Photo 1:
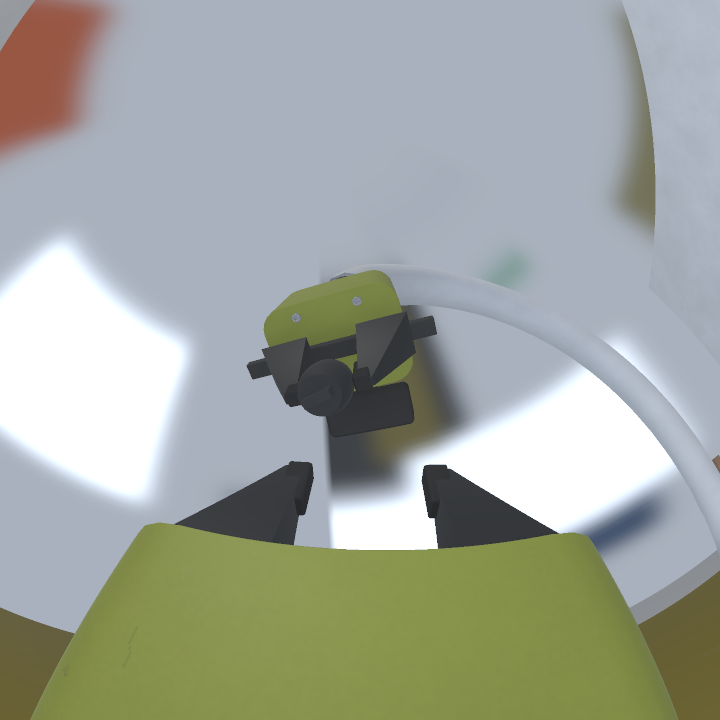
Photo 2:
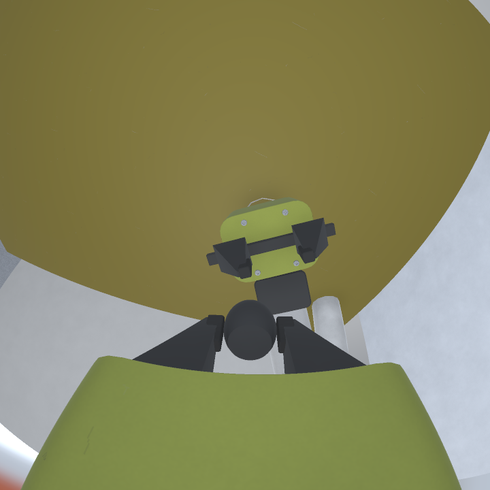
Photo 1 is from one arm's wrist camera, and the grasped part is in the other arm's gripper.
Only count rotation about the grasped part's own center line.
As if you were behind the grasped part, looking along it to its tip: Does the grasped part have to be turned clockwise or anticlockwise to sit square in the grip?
anticlockwise
